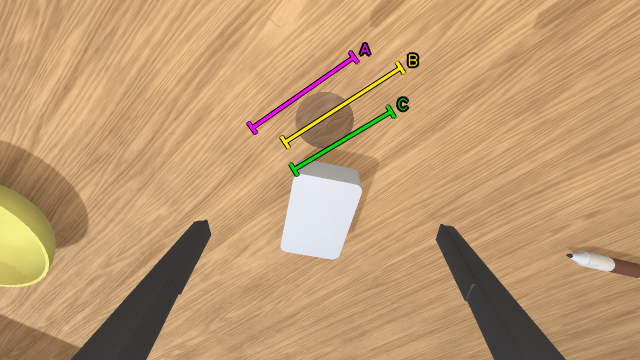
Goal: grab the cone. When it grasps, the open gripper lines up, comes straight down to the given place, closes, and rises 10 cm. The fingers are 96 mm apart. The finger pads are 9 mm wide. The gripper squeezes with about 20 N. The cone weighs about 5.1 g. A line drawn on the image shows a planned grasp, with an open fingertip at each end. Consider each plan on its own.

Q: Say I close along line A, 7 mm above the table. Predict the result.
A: The fingers miss it, and close on air.

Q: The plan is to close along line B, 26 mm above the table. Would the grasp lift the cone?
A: No

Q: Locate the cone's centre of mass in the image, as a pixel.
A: [324, 123]
